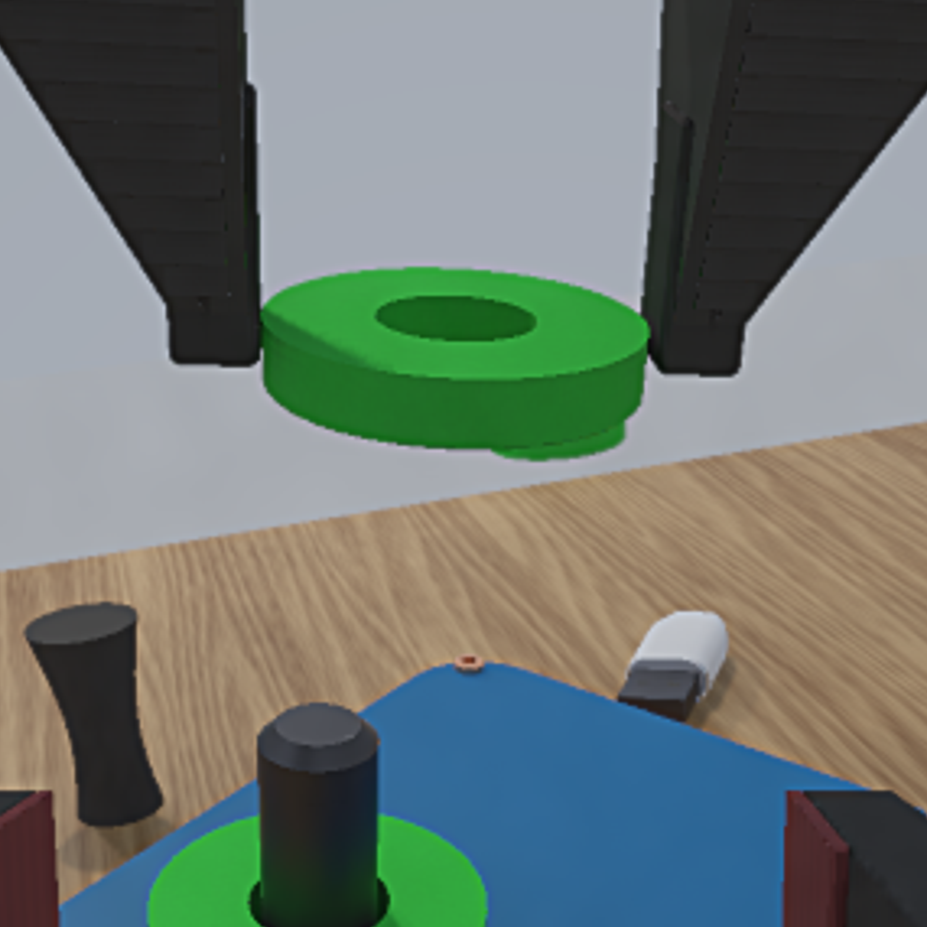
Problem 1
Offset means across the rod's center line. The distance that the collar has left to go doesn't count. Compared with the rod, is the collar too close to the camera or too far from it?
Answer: Too far
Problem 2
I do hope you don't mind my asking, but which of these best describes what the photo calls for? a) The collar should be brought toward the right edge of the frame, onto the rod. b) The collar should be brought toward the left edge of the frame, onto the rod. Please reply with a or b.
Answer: b
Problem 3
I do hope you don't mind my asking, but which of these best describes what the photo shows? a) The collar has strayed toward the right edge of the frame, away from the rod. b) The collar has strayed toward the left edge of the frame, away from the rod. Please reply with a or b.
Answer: a
